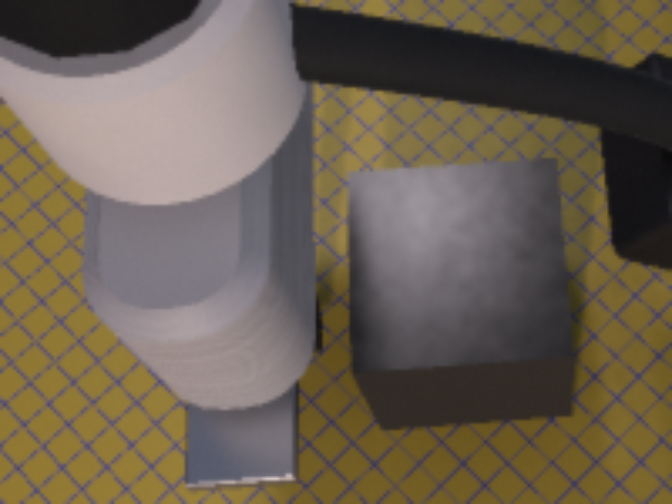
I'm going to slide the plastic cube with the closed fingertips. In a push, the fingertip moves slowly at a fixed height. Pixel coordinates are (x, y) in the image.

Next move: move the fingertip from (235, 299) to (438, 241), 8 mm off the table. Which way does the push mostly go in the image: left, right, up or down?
right

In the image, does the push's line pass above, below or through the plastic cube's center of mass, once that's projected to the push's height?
Above it

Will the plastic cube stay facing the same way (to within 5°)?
No
